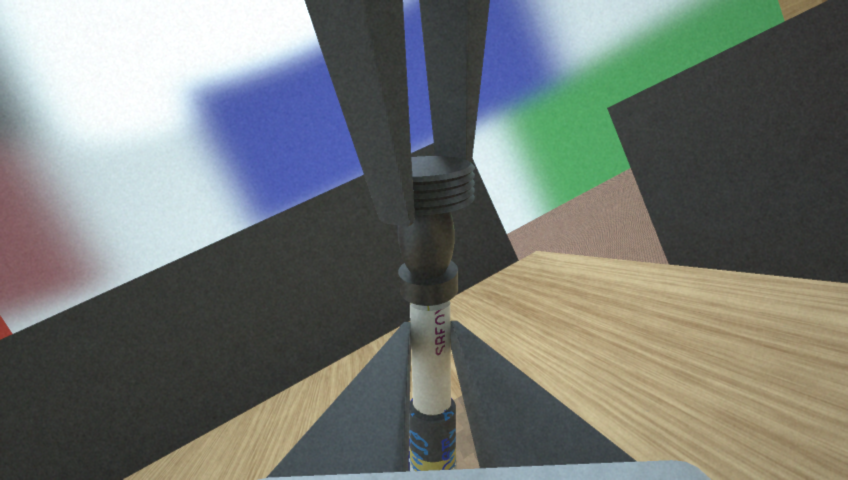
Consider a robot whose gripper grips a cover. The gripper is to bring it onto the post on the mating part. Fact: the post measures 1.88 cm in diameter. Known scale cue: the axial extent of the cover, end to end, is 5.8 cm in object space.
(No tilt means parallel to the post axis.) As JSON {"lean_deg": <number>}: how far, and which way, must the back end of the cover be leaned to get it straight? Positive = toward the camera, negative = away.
{"lean_deg": -13}

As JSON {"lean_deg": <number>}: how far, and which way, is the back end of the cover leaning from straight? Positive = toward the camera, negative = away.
{"lean_deg": 13}

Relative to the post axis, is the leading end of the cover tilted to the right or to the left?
right

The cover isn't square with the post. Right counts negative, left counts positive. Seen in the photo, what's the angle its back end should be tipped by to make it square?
-2°

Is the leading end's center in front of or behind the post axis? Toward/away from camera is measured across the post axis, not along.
behind

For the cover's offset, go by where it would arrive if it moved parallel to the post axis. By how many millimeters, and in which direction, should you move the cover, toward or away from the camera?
2.4 mm toward the camera
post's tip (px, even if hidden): x=430, y=298
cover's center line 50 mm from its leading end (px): x=423, y=183
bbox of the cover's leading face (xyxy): [400, 274, 457, 306]
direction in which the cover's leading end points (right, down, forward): [0.05, 0.91, 0.41]
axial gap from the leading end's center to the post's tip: 3.6 mm
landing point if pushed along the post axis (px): x=429, y=296
